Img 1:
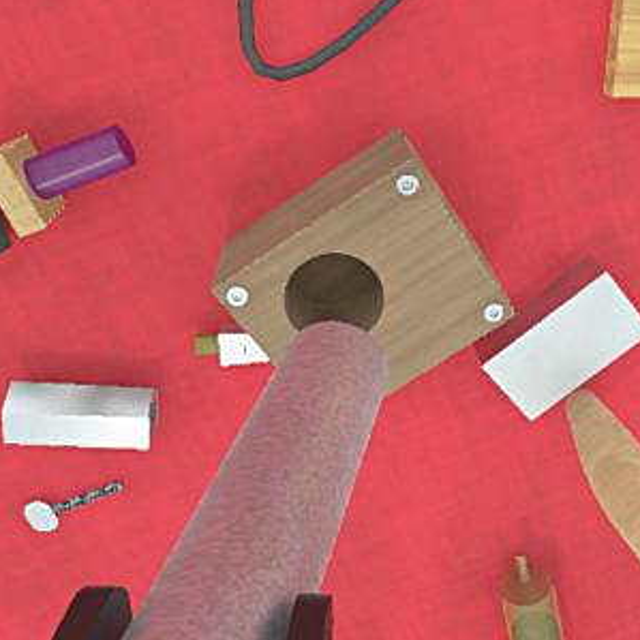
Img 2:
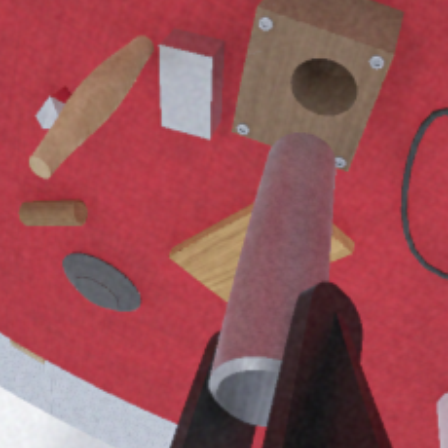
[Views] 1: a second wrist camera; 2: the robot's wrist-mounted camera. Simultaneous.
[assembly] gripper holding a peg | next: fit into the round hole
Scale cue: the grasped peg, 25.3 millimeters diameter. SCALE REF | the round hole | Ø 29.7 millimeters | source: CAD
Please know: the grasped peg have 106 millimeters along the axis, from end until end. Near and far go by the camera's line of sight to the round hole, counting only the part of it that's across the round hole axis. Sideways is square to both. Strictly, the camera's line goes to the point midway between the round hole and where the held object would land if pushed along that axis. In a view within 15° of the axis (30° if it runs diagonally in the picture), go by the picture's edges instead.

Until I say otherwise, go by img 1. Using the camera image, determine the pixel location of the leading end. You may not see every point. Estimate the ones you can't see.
[338, 363]
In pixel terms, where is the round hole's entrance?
[334, 299]
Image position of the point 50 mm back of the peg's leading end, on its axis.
[278, 499]
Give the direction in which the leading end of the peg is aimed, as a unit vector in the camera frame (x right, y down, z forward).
[0.12, -0.43, 0.89]
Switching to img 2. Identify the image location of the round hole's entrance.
[323, 88]
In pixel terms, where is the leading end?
[302, 161]
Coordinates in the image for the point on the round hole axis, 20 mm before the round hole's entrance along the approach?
[313, 115]
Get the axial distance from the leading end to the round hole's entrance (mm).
45 mm
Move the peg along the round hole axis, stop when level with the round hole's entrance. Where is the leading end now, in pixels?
[327, 92]
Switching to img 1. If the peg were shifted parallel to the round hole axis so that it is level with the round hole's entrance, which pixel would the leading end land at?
[334, 291]
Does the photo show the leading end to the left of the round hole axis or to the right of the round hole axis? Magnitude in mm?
0 mm
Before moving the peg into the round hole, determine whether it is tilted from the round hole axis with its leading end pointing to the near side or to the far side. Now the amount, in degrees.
Near side, 3°
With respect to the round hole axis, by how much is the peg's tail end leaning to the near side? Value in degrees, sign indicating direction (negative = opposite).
-3
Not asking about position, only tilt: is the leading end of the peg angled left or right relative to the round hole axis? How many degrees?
Right, 15°
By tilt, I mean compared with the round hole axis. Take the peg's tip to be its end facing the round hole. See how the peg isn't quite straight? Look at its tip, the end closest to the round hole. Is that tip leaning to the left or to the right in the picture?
Right
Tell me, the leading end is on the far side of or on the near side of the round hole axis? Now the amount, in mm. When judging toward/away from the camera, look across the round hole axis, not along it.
Near side, 3 mm
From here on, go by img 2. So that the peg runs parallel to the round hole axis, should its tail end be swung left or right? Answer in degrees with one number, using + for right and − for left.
-5
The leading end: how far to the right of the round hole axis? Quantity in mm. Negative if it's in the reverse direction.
+2
